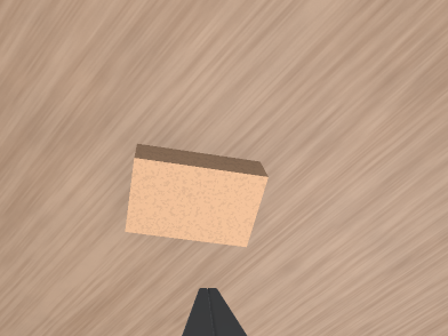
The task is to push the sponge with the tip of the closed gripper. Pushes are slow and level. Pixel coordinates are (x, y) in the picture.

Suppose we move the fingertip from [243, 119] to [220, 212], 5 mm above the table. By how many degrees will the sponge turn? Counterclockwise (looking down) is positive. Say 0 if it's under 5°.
-40
